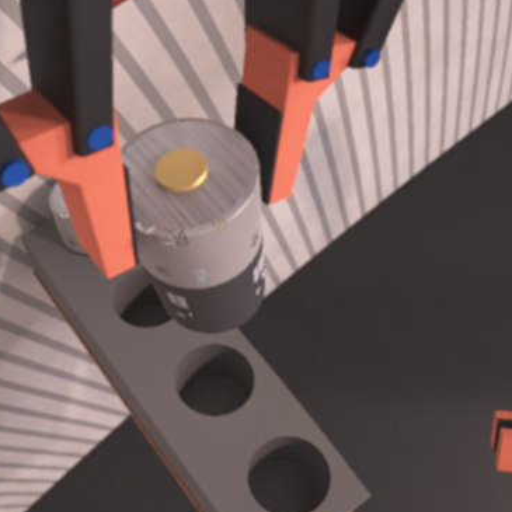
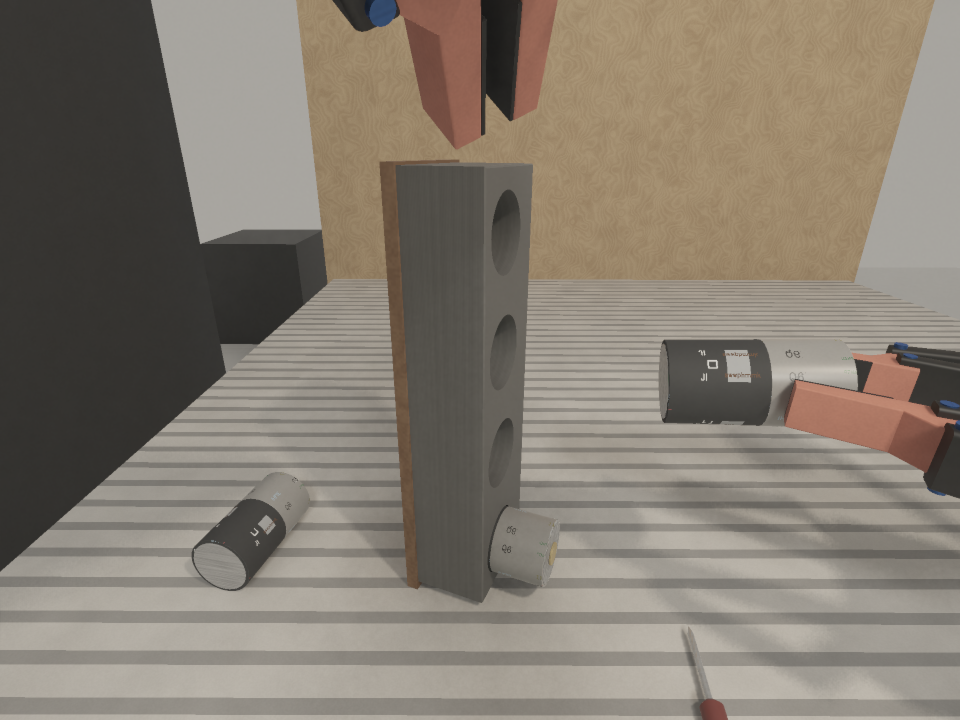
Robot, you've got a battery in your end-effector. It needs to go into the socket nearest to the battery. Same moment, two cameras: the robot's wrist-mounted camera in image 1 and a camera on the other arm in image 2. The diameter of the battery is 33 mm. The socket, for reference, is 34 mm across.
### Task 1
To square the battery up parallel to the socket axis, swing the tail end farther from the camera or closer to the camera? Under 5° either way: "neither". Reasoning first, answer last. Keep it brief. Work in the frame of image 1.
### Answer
Leading end at [212, 285]
50 mm back along its center line: [188, 198]
If it were straight, that would be at [211, 169]
The difference has a component of 25.4 px closer to the camera
At about 2.89 px/mm, that's 25.4 / 2.89 = 8.8 mm
Its tail end leans asin(8.8 / 50) = 10° that way, so its leading end points farther from the camera
Final answer: Farther
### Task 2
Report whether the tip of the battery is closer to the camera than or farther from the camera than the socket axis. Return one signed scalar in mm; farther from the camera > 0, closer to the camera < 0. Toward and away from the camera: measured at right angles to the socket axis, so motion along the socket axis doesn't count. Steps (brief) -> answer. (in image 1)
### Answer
Image 1: leading end at [212, 285], socket at [214, 378]
Image 2: leading end at [662, 381], socket at [504, 352]
Let g be the gap along the axis, d the offset away from image 1's camera, and s the offset to the right in image 1
s ≈ -0.9 mm
In image 1 it looks 29.6 mm out along the axis: 0.42 g + 0.91 d = 29.6
In image 2 it looks 64.0 mm out along the axis: 0.95 g - 0.07 d - 0.31 s = 64.0
Solving: g = 67.2 mm, d = 1.5 mm
Final answer: 1.5
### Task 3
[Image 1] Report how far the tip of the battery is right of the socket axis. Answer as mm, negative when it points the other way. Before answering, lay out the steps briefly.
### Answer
Leading end at [212, 285], socket at [214, 378]
Gap along the axis ≈ 67.3 mm
Pushed straight in, it lands at [212, 376]
Its miss has a component of 2.1 px left
Scale that way ≈ 2.37 px/mm
Offset = 2.1 / 2.37 = 0.9 mm
Final answer: -0.9
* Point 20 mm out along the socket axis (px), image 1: [214, 357]
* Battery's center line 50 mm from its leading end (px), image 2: [803, 383]
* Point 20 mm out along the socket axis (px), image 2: [547, 359]
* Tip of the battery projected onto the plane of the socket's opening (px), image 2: [503, 355]
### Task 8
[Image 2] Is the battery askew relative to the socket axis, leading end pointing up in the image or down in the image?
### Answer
Down
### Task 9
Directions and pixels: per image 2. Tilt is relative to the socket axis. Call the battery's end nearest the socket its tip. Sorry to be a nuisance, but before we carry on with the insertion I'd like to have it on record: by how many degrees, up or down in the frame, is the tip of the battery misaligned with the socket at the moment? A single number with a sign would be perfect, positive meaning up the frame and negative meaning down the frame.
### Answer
-9°
